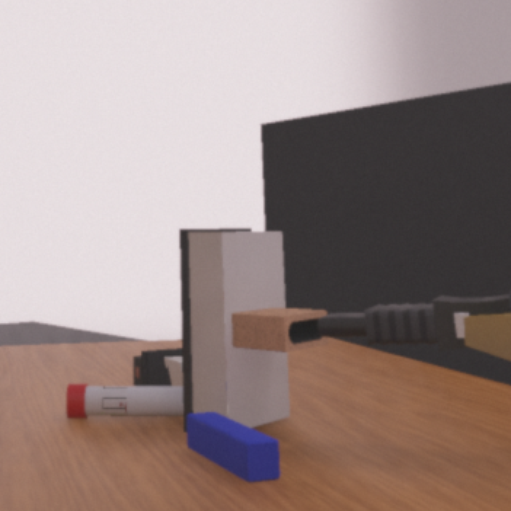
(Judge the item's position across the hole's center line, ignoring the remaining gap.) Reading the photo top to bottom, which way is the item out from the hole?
Toward the top
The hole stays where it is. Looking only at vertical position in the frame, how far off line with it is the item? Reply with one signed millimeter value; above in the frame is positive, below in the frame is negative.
+3 mm
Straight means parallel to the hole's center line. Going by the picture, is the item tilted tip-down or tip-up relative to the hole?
tip-down
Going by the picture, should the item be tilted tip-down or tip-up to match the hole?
tip-up
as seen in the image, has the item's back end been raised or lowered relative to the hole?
it's been raised.
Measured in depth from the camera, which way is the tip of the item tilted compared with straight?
Toward the camera
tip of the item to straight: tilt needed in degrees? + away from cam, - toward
+16.5°
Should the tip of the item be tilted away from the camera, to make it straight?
Yes
